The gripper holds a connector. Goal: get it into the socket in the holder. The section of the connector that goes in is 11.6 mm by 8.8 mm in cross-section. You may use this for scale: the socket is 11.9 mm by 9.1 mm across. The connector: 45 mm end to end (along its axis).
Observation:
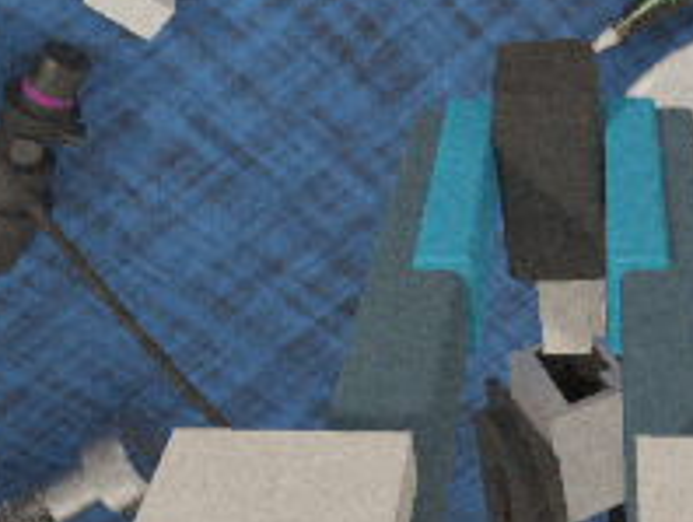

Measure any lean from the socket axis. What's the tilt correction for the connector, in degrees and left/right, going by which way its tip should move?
2° left

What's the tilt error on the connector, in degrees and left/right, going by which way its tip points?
2° right

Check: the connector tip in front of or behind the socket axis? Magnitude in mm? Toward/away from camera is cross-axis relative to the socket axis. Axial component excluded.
Behind, 3 mm

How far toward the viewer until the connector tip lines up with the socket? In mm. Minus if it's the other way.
3

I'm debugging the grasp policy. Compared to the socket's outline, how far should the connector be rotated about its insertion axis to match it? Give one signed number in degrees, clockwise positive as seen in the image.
-29°

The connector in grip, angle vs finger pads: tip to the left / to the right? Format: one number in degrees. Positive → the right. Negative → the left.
2

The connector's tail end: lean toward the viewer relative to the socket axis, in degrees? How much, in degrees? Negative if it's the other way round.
1

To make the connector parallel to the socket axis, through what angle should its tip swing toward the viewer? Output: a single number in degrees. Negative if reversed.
1

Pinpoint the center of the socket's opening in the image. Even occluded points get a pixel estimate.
x=570, y=369

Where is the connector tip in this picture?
x=568, y=325

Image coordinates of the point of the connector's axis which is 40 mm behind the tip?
x=546, y=99

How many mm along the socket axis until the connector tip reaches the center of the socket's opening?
6 mm

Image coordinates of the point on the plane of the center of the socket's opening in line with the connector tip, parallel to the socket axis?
x=570, y=357

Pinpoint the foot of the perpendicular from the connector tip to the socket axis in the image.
x=568, y=338
